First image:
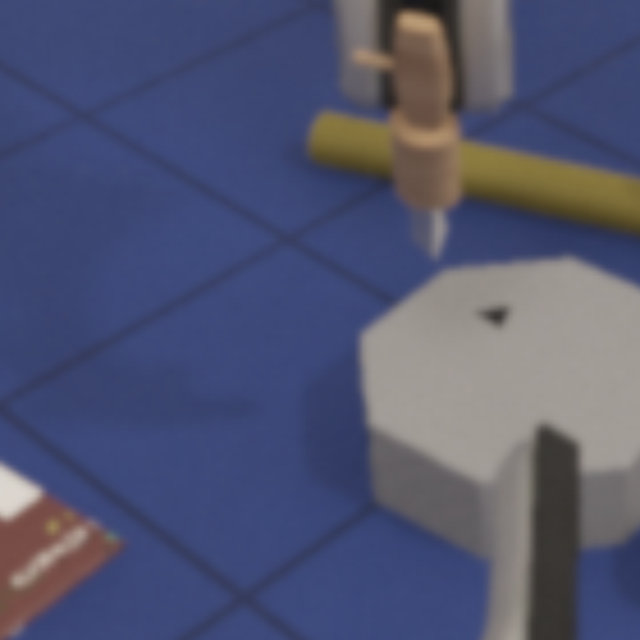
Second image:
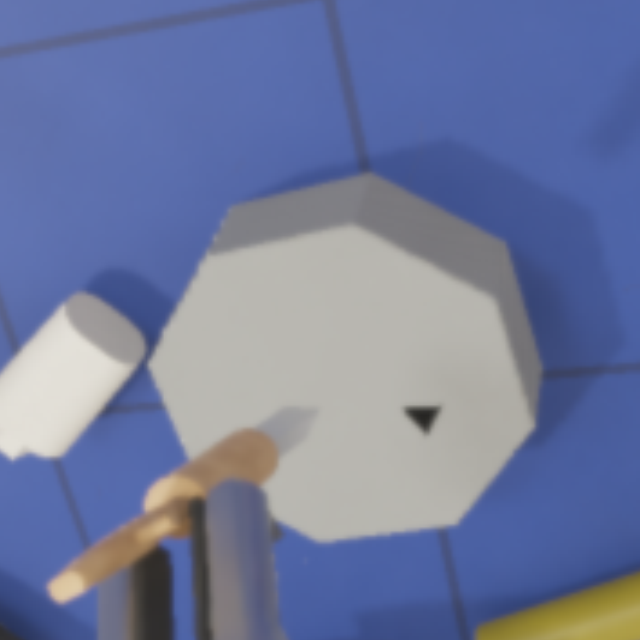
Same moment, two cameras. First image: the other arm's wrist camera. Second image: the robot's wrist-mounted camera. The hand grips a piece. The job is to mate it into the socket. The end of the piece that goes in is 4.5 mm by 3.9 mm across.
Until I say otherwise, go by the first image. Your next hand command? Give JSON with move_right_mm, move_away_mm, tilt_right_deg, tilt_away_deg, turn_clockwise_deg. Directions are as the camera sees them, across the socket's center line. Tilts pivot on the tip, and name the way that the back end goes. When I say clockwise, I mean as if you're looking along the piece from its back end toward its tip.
{"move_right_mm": 8.8, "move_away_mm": 18.0, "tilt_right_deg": 0, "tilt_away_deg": 21, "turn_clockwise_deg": 0}
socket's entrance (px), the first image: x=495, y=315
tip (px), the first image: x=430, y=244
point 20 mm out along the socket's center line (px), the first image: x=493, y=206
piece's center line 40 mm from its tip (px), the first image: x=420, y=56
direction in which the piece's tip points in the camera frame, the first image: [-0.04, 0.55, 0.84]
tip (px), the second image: x=304, y=417
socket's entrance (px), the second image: x=423, y=416
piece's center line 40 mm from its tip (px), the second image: x=103, y=560
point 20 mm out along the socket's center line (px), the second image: x=402, y=508
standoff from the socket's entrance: 27 mm
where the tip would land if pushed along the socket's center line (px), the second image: x=343, y=299
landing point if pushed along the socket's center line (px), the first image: x=438, y=397
